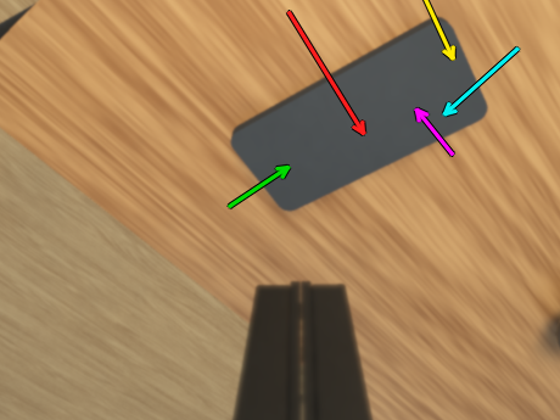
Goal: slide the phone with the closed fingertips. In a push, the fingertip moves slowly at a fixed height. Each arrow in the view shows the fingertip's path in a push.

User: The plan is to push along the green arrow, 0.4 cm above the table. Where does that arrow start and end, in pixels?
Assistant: From (229, 206) to (288, 167)

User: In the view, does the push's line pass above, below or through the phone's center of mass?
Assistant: Through it

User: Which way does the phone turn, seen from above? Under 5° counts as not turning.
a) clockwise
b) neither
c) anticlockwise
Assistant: b
